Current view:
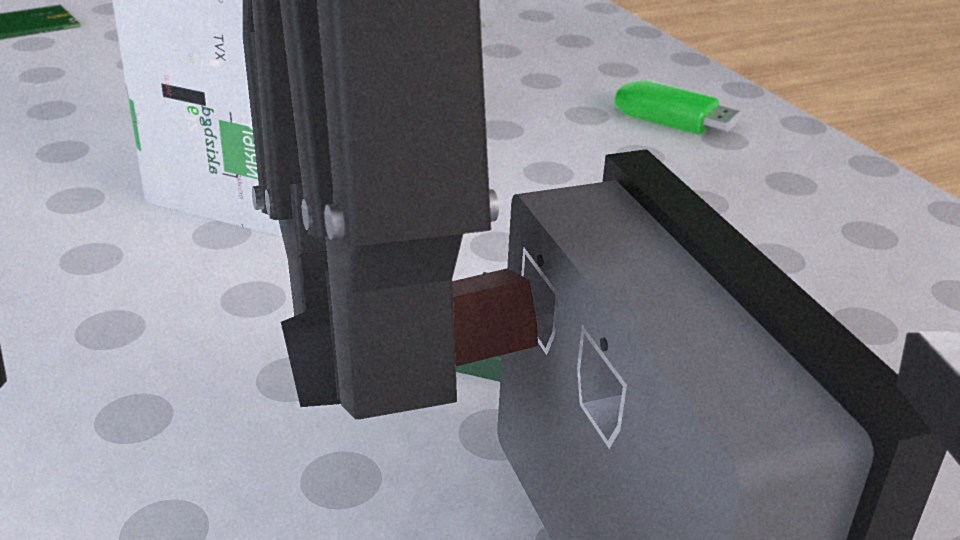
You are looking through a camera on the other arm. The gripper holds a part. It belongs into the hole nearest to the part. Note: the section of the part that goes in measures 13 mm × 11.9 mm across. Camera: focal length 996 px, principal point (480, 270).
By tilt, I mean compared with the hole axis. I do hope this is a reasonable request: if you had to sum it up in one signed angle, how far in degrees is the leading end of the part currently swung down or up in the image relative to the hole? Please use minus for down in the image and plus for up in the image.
+3.5°

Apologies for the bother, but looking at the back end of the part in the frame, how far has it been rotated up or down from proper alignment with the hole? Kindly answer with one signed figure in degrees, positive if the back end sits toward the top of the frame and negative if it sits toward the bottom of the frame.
-3.5°

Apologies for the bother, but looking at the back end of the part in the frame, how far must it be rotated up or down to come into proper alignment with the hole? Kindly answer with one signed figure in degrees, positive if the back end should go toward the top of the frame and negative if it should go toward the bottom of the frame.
+3.5°

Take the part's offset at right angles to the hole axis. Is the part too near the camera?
Yes

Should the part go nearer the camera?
No

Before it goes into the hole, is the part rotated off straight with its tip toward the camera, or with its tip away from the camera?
It's rotated with its tip toward the camera.
